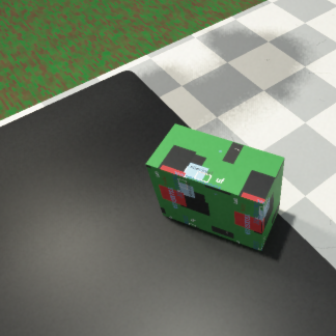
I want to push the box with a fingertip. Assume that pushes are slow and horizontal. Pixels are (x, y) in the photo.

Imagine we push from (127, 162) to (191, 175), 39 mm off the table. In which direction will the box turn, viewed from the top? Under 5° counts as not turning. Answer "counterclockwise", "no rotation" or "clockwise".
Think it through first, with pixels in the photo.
In the photo, it goes mostly right.
The center of mass is at (218, 188). Projected to the push's height, it's at (218, 180).
The push's line passes through the center of mass.
Pushing right, through the center of mass, slides it with almost no turn.
Answer: no rotation
